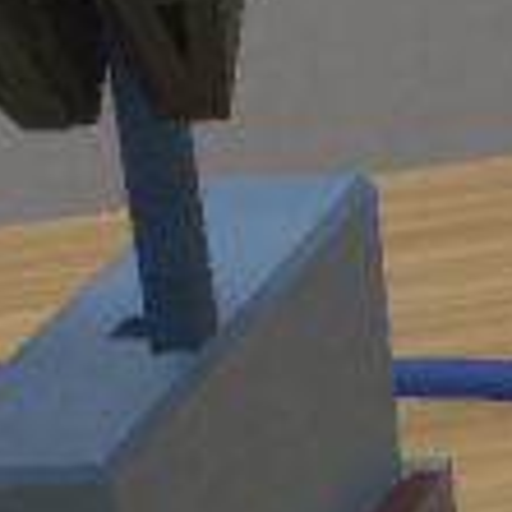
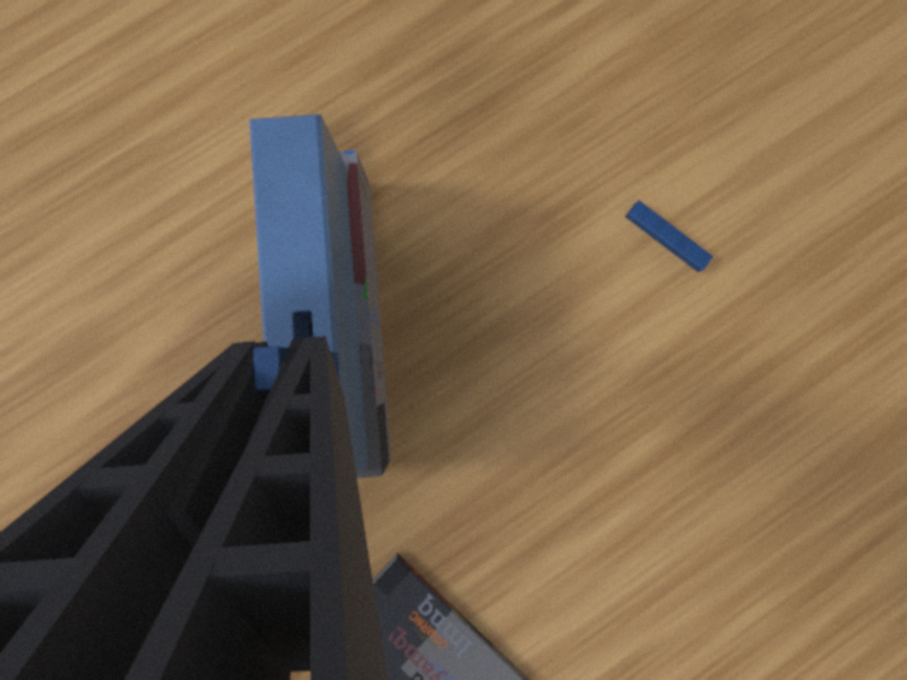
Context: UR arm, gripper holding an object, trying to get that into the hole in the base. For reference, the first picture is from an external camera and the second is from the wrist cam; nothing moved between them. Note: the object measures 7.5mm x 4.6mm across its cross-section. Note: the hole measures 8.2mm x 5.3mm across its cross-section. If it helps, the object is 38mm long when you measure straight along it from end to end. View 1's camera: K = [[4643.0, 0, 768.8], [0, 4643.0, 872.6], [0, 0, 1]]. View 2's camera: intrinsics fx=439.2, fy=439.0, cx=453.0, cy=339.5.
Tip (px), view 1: (185, 342)
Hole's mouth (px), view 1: (144, 326)
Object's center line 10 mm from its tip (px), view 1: (168, 229)
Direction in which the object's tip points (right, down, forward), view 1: [0.10, 0.93, 0.36]
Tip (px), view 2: (330, 366)
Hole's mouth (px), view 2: (302, 326)
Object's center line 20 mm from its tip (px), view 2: (303, 367)
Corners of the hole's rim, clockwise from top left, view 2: (291, 311), (311, 310), (313, 340), (294, 342)
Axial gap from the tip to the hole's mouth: 1.5 mm
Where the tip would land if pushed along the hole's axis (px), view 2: (331, 366)
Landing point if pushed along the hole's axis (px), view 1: (187, 359)
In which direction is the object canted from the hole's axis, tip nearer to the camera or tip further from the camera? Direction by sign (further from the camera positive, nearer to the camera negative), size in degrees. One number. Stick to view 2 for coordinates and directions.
-2.2
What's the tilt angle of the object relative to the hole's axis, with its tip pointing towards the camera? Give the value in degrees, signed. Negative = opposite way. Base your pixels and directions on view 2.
2.2
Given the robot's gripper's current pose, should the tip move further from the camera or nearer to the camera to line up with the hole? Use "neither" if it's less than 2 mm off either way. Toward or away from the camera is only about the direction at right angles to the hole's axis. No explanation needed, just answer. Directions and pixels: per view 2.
Further
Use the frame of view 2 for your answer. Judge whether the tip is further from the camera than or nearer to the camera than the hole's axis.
Nearer
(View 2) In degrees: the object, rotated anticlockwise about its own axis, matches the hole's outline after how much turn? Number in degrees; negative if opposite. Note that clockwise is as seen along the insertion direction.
0.9
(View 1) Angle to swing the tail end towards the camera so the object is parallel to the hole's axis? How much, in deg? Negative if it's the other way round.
0.6
